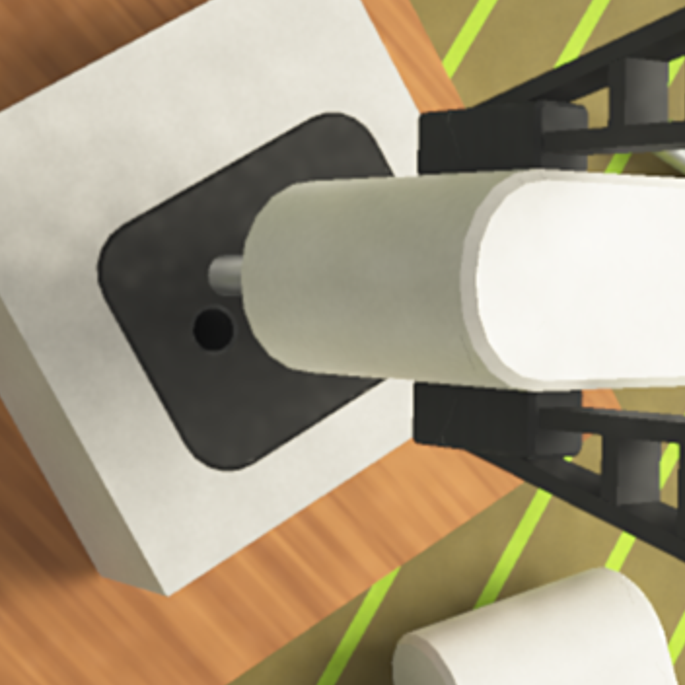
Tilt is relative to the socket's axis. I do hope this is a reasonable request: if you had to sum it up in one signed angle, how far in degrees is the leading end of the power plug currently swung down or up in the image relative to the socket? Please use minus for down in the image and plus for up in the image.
+8°

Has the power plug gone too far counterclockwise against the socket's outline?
No

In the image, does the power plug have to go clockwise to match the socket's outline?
No.

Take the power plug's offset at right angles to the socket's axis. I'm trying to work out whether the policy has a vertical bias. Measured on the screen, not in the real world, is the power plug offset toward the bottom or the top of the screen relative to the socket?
Top

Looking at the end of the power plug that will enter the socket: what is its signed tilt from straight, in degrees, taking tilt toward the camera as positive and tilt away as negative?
15°

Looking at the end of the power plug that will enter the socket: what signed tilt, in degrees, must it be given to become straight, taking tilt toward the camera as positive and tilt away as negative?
-15°
